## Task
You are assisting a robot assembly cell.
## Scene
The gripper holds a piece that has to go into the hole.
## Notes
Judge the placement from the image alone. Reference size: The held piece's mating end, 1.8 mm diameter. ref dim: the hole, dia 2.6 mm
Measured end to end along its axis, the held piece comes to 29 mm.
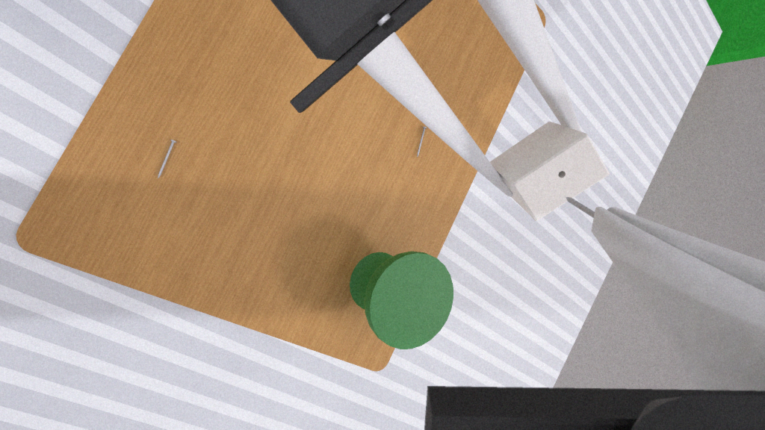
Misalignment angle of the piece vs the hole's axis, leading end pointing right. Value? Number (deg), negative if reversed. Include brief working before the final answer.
Leading end at [566, 197]
10 mm back along its center line: [580, 206]
If it were straight, that would be at [578, 206]
The difference has a component of 1.8 px right
At about 2.94 px/mm, that's 1.8 / 2.94 = 0.6 mm
Its rear end leans asin(0.6 / 10) = 3° that way, so its leading end points left
Answer: -3
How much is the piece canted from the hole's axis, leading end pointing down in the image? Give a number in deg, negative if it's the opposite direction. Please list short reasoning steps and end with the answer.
Leading end at [566, 197]
10 mm back along its center line: [580, 206]
If it were straight, that would be at [578, 206]
The difference has a component of 0.2 px down in the image
At about 2.84 px/mm, that's 0.2 / 2.84 = 0.1 mm
Its rear end leans asin(0.1 / 10) = 1° that way, so its leading end points up in the image
Answer: -1
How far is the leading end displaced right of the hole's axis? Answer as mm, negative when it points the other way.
-1.1
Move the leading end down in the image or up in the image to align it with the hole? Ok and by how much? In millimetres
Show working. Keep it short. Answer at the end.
Leading end at [566, 197], hole at [561, 174]
Gap along the axis ≈ 8.7 mm
Pushed straight in, it lands at [556, 190]
Its miss has a component of 16.6 px down in the image
Scale that way ≈ 2.59 px/mm
Offset = 16.6 / 2.59 = 6.4 mm
Answer: Up, 6.4 mm
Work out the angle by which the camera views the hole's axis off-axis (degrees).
27°
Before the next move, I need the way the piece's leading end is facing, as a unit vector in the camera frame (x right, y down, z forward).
[-0.07, -0.33, 0.94]
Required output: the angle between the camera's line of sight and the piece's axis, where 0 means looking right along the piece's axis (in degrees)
32°
